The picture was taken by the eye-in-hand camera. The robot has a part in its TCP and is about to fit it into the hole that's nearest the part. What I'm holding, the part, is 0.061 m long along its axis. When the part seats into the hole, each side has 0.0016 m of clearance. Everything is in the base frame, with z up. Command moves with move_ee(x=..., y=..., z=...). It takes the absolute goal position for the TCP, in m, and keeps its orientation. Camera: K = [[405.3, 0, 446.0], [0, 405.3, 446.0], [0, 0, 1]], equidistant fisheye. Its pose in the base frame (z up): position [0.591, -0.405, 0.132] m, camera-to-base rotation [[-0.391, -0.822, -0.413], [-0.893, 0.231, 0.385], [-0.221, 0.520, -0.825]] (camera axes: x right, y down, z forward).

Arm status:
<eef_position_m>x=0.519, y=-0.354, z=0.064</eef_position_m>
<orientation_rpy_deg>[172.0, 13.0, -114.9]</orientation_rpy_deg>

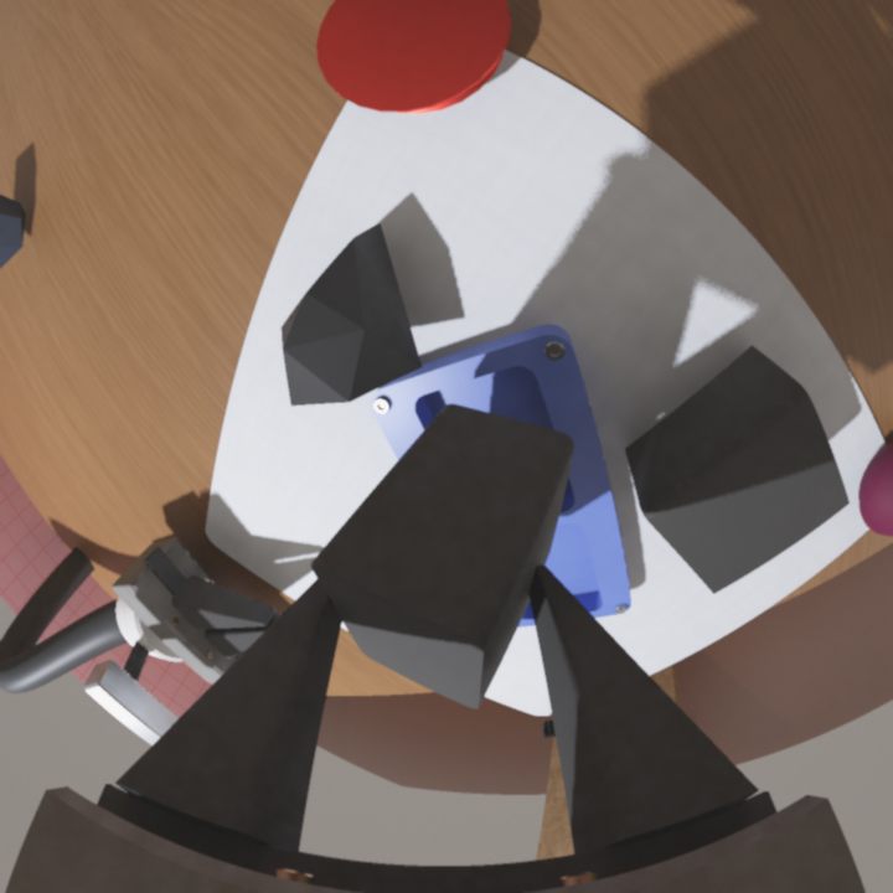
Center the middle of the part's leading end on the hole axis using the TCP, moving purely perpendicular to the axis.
move_ee(x=0.522, y=-0.352, z=0.064)
